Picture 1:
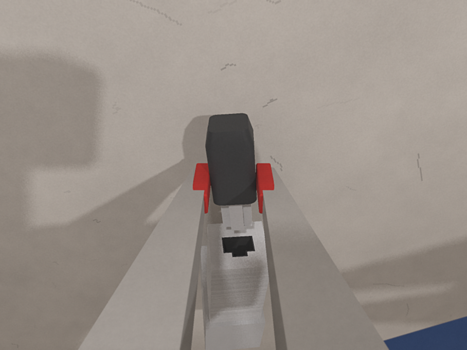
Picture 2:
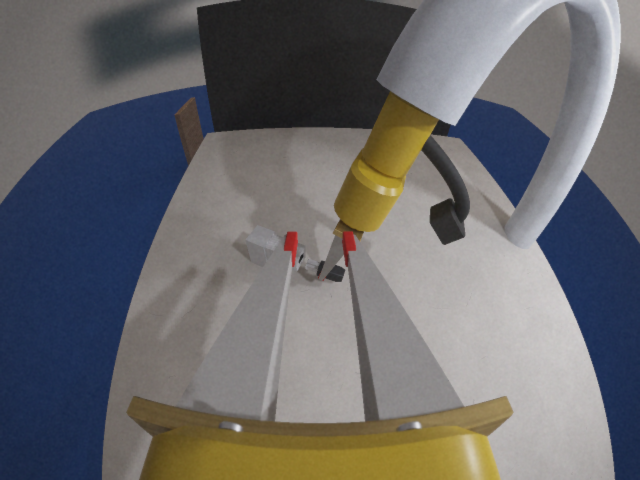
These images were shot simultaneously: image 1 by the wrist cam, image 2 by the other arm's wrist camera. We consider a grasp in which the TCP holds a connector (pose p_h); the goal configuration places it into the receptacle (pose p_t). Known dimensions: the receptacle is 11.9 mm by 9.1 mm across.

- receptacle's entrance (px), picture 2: (301,258)

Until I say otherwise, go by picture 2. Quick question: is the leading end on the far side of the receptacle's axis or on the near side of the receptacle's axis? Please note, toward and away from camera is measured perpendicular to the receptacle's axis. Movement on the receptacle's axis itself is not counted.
far side

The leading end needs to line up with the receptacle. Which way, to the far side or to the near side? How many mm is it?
5 mm to the near side
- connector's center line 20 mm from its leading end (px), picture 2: (322,269)

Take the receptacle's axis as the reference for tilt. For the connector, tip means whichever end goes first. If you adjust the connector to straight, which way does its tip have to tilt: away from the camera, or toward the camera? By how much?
Away from the camera, 8 degrees

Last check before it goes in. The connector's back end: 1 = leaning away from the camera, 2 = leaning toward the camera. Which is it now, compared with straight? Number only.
1
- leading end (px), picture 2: (306,263)

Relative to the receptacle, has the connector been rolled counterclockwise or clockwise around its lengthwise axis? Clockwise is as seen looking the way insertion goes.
clockwise
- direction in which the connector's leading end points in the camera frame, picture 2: [-0.95, -0.31, 0.10]
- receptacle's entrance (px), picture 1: (238,244)
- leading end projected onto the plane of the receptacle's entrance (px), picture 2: (301,261)

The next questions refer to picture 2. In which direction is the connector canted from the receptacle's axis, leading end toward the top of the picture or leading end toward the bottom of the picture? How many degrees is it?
3° down

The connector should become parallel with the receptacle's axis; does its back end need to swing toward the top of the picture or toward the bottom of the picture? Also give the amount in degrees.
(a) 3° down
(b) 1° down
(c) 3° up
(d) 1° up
a

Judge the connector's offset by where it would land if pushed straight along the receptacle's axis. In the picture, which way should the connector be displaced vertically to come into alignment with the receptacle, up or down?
Up

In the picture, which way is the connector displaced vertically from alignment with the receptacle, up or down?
Down
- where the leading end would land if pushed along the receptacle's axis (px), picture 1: (236,233)
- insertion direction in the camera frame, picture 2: [-0.91, -0.33, 0.25]
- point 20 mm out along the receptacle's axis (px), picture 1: (241,211)
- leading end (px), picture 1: (237,220)
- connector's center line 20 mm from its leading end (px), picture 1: (234,183)
